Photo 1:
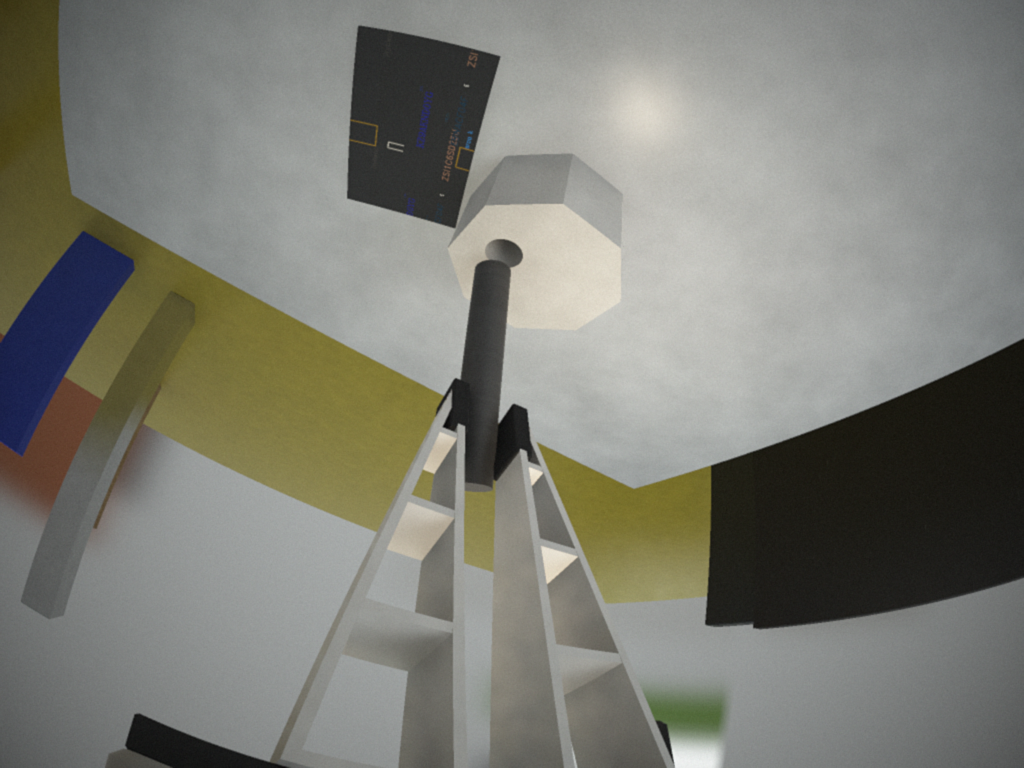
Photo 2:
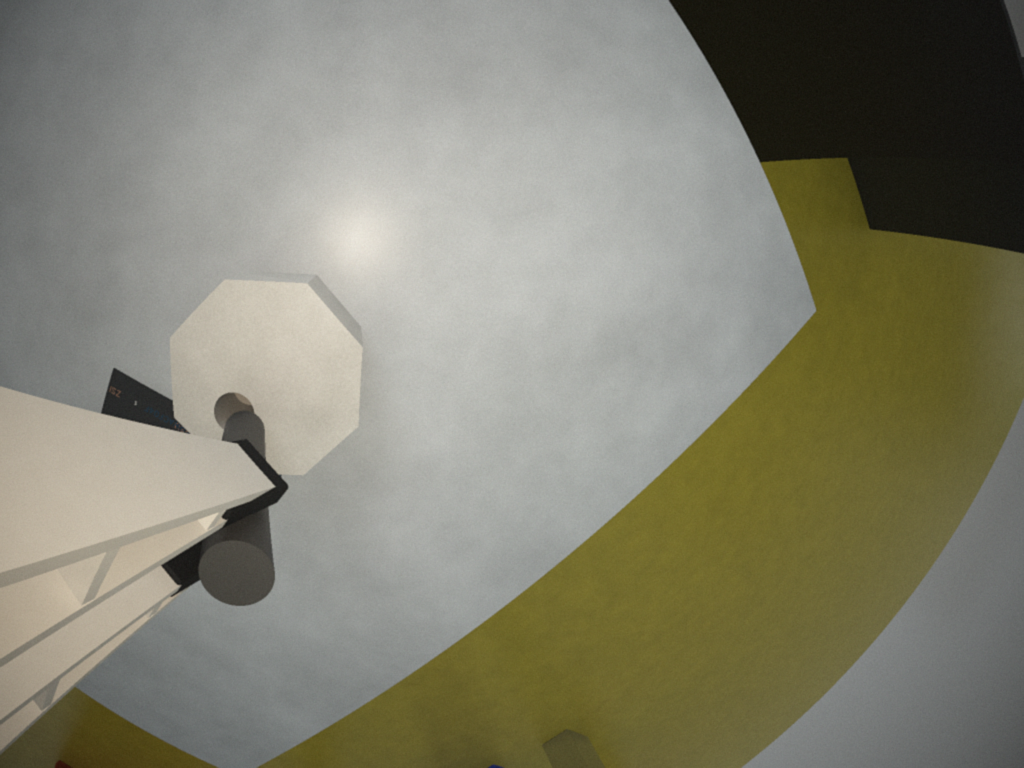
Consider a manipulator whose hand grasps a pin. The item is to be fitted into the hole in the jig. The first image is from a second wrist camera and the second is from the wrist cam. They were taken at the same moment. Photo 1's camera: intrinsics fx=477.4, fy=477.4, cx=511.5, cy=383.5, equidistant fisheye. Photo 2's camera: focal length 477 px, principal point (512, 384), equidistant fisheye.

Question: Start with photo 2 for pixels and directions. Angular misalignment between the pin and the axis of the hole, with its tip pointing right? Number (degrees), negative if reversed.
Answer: -11
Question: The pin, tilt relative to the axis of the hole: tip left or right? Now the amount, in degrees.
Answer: Left, 11°
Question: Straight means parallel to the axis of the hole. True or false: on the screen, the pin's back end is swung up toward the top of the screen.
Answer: True
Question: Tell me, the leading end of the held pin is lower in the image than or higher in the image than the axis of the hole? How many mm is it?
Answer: Lower, 4.7 mm
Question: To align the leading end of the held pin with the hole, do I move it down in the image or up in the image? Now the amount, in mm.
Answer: Up, 4.7 mm
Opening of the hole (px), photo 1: (503, 253)
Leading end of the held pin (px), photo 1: (492, 271)
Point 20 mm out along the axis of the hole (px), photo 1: (492, 291)
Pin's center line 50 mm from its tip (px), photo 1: (479, 395)
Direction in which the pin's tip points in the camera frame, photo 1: [0.07, -0.91, 0.40]
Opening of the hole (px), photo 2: (234, 413)
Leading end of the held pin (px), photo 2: (244, 431)
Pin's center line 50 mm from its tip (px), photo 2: (239, 498)
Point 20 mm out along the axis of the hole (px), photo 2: (219, 437)
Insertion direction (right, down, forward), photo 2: [-0.31, -0.29, 0.90]
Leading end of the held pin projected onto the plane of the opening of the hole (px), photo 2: (247, 425)
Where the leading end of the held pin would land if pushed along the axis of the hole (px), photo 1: (495, 262)
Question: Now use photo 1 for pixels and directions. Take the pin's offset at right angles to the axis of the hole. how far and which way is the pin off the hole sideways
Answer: 2.0 mm left
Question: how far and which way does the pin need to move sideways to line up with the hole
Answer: 2.0 mm right
